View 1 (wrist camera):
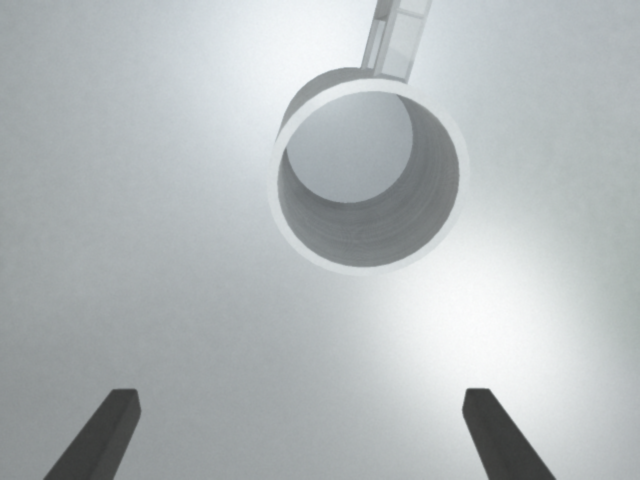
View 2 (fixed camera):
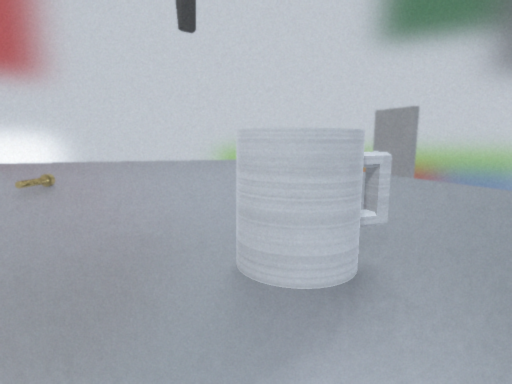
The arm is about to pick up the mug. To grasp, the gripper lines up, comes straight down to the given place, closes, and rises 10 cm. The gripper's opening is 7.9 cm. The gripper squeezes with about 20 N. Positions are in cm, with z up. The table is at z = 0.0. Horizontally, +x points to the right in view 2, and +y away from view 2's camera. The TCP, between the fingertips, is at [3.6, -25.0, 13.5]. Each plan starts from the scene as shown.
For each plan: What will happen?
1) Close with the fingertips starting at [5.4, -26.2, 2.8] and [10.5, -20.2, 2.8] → A finger hits the mug on the way in.
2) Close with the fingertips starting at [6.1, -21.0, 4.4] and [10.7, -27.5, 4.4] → It's held firmly, and lifts cleanly.
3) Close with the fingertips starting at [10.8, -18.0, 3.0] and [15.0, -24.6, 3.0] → It's held firmly, and lifts cleanly.
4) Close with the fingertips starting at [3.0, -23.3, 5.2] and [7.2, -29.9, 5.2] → It slips out as the fingers close.
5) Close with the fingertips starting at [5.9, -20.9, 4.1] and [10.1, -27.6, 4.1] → It's held firmly, and lifts cleanly.
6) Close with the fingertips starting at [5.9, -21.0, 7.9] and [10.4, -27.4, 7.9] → The fingers miss it, and close on air.
